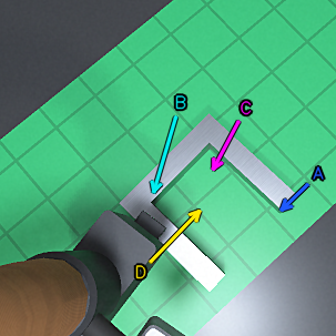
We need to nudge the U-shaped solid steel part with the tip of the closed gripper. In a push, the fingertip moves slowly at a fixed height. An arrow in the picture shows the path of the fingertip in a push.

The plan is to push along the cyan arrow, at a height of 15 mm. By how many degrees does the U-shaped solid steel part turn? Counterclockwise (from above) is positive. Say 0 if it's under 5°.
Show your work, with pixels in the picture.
The push goes from [175, 117] to [153, 191].
In the picture, it goes mostly down.
The center of mass is at [200, 192].
The push's line passes left of the center of mass.
Pushing down, left of the center of mass, turns it counterclockwise.
Answer: 12
